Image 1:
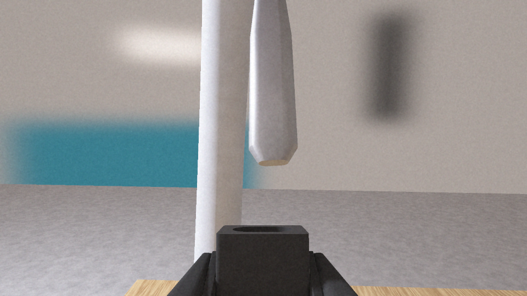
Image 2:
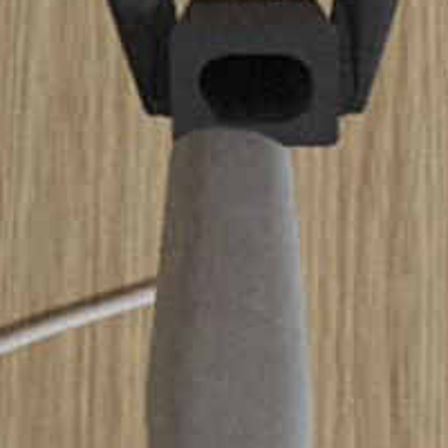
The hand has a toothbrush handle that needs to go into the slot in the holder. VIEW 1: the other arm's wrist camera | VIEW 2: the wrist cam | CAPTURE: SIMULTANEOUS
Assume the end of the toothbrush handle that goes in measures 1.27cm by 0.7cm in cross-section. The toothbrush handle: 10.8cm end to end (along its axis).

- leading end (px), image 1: (273,163)
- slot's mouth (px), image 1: (262,229)
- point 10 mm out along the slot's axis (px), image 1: (262,186)
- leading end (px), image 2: (230,145)
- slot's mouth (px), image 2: (254,88)
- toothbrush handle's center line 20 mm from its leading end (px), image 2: (229,249)
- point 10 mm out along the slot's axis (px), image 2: (255,103)
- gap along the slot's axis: 15.7 mm
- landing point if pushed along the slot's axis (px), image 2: (232,118)
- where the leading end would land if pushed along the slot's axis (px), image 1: (273,227)
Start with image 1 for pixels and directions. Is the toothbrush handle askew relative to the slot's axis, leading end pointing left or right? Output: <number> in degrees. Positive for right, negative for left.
1
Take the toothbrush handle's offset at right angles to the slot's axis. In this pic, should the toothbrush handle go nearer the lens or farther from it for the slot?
Nearer
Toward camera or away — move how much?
3.5 mm toward the camera.
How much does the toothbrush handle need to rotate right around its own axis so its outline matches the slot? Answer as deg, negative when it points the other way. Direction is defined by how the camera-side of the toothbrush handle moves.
9
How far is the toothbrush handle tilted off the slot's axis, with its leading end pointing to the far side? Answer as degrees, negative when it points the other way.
-16
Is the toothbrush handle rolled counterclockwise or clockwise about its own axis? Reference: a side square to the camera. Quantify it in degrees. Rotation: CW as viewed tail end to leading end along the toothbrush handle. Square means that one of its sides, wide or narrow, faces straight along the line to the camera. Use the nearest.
6° clockwise
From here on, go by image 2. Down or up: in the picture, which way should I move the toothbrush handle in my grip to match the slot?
up
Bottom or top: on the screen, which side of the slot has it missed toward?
bottom
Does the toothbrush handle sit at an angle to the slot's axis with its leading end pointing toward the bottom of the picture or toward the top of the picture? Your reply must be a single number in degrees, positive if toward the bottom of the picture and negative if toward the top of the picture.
-16
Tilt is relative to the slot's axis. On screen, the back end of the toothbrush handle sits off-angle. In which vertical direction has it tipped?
Down
